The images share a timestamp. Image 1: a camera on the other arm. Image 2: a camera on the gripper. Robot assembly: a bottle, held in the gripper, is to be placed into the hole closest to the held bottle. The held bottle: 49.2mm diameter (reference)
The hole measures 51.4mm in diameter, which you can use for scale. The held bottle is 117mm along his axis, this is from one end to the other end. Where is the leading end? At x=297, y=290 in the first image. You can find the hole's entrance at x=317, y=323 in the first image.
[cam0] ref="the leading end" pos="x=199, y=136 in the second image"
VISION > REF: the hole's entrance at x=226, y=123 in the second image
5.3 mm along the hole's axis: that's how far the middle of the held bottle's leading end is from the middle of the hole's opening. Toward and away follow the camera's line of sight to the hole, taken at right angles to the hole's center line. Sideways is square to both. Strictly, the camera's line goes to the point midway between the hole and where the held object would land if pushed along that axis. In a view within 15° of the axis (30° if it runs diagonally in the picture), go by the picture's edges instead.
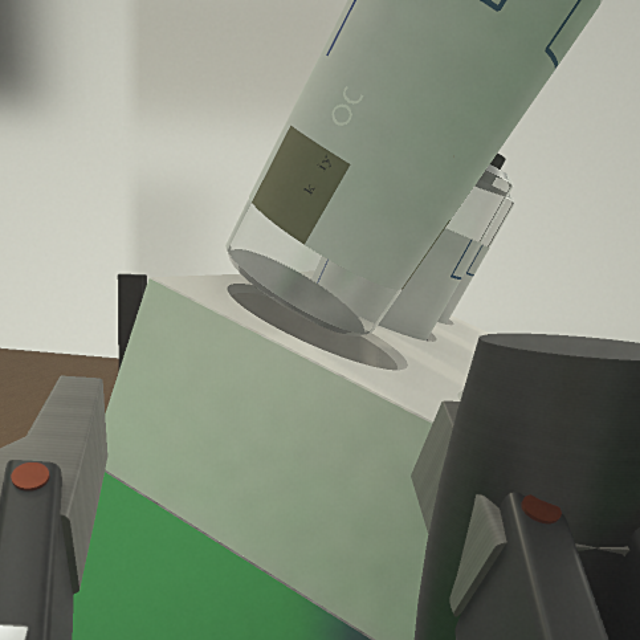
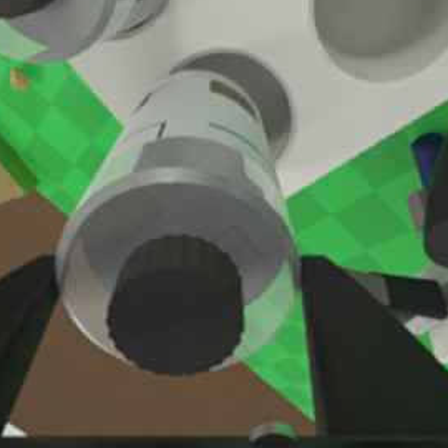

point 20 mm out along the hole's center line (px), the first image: x=350, y=255
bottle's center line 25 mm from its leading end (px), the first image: x=346, y=208
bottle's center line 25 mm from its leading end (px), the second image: x=196, y=158
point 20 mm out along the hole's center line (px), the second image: x=219, y=141
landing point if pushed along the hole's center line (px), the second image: x=201, y=132
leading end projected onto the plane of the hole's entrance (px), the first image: x=290, y=308

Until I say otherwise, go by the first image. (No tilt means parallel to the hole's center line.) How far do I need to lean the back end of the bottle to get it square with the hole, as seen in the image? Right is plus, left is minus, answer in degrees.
-7°

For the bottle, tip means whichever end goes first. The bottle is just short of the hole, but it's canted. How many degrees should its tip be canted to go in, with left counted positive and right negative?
-7°

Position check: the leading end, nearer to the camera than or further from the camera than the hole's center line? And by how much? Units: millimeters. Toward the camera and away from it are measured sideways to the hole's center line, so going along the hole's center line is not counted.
further, 5.3 mm

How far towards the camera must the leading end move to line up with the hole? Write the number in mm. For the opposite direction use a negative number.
5.3

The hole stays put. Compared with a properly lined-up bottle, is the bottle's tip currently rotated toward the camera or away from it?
The tip is rotated 4° away from the camera.

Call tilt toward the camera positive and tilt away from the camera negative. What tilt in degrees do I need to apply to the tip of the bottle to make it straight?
+4°
